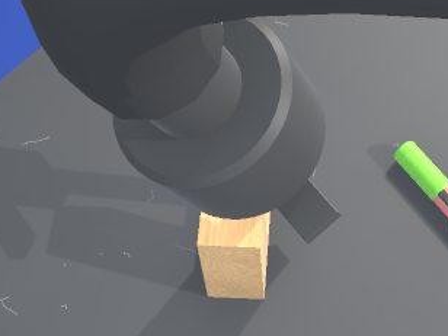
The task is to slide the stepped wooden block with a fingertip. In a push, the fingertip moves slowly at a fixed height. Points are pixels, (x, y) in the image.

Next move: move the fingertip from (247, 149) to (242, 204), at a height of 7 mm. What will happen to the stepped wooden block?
It slides along with almost no turn.
